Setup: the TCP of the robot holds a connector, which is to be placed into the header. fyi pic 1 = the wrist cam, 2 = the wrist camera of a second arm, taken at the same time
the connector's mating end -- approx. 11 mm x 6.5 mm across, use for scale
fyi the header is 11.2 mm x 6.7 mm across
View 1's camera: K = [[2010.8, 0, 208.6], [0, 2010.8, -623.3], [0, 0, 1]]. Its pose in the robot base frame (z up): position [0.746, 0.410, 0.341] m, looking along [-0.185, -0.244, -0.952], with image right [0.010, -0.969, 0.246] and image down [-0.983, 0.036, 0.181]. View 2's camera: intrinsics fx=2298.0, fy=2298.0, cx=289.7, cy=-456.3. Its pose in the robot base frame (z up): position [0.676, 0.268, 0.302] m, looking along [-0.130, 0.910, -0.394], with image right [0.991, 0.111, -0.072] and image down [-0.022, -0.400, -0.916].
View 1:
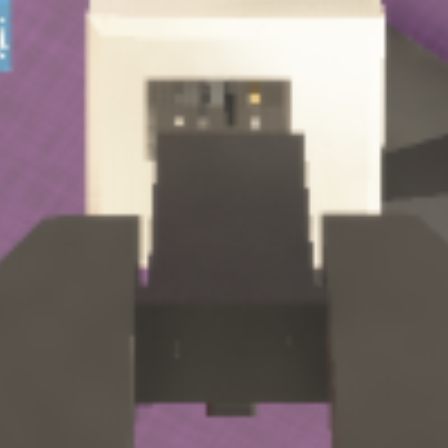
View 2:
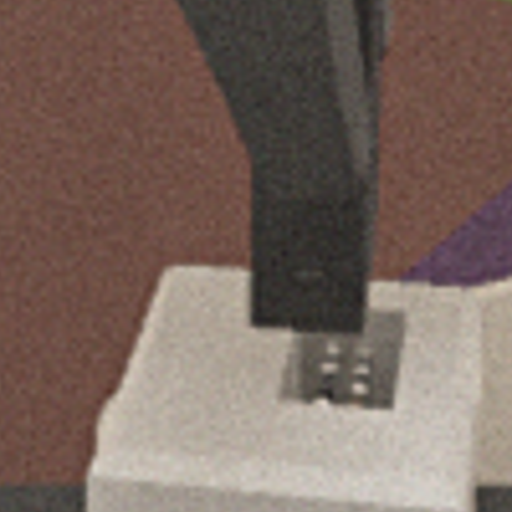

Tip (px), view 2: [314, 288]
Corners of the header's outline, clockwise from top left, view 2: [300, 302], [409, 311], [393, 411], [275, 400]
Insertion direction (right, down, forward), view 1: [-0.02, -0.12, 0.99]
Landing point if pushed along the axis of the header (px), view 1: [228, 141]
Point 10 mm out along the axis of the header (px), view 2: [348, 197]
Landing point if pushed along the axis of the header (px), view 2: [313, 359]
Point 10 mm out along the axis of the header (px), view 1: [221, 187]
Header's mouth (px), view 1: [218, 119]
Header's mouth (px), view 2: [344, 354]

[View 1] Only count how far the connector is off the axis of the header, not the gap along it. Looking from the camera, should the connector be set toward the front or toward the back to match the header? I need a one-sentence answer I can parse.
It should be set toward the front.

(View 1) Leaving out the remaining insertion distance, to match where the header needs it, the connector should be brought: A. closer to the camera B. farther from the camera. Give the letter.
A
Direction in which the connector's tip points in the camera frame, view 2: [-0.02, 0.99, 0.16]
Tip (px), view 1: [230, 171]
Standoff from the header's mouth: 5 mm
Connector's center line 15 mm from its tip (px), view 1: [231, 285]

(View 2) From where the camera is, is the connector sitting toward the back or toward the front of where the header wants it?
front

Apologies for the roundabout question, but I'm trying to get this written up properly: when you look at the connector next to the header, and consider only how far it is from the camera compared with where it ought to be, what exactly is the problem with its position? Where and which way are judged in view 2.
It's too close to the camera
